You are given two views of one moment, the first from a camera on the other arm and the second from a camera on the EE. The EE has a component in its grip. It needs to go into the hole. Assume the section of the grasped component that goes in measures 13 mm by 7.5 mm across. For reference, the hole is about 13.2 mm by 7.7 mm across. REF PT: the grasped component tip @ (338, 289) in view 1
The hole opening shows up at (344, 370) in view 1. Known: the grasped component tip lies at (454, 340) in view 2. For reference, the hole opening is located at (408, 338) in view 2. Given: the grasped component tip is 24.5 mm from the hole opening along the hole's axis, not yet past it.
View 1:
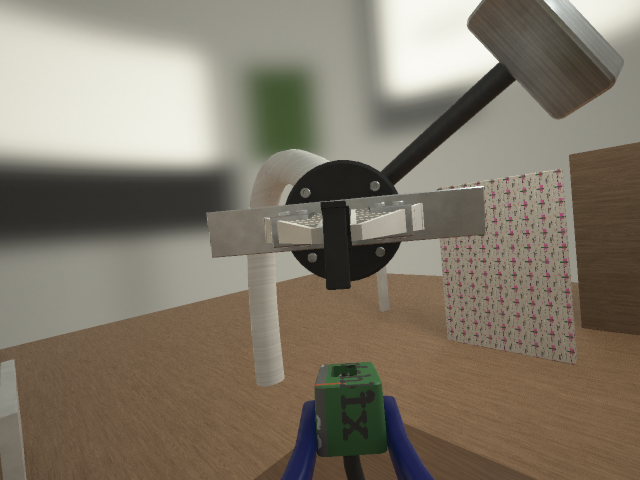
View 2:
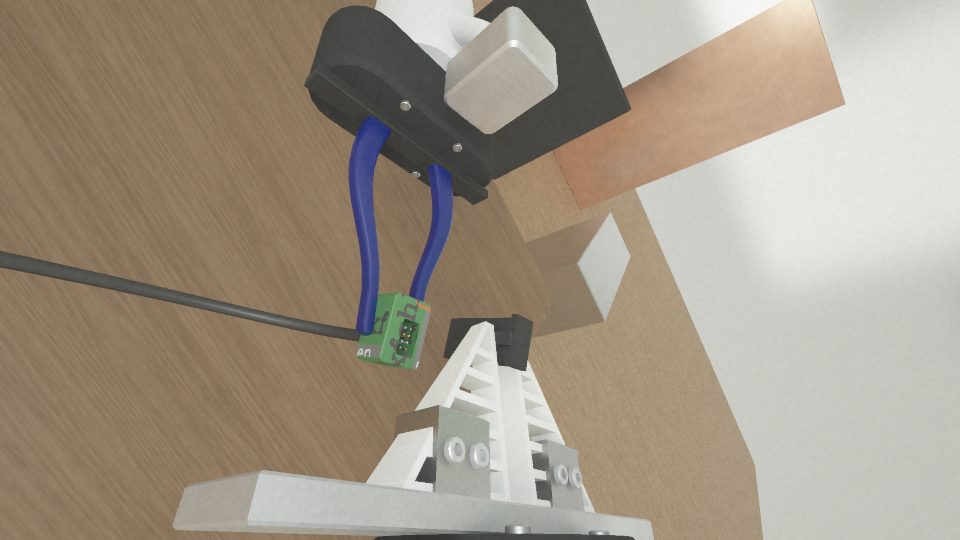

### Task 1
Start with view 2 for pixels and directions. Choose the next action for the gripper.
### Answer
It's lined up and straight, so push it straight in.

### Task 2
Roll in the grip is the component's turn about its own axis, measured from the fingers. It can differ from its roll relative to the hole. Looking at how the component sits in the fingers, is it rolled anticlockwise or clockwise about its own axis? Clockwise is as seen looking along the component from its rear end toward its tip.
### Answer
Anticlockwise

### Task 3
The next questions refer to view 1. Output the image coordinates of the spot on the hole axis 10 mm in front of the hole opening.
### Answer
(341, 336)

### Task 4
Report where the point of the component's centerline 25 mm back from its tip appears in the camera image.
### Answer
(334, 214)

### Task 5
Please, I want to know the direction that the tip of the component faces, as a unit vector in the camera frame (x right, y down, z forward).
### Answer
[0.06, 0.98, -0.21]

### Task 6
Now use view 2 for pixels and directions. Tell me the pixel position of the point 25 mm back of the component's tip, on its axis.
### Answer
(515, 342)

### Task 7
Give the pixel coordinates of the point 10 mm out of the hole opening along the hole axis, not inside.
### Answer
(425, 339)

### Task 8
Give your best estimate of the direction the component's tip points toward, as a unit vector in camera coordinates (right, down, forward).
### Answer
[-0.73, 0.09, 0.68]

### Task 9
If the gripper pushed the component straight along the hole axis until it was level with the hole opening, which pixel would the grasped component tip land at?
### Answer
(408, 338)

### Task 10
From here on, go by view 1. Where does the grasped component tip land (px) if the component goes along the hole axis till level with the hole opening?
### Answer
(344, 370)

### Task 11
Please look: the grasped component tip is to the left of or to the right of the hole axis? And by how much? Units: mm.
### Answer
0 mm
